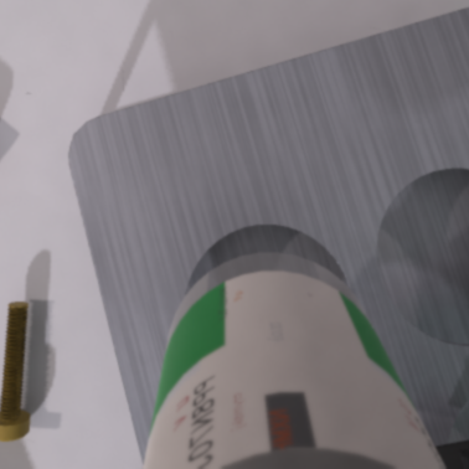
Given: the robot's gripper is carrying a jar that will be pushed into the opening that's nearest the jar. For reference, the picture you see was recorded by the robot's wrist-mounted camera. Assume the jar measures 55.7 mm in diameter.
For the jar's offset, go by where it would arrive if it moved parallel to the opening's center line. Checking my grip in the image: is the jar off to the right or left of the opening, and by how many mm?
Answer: Left, 2.3 mm

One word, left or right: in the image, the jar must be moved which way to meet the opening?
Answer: right

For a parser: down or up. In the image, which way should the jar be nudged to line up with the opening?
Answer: down

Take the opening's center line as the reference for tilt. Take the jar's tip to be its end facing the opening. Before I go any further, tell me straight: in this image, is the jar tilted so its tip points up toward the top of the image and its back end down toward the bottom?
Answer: Yes
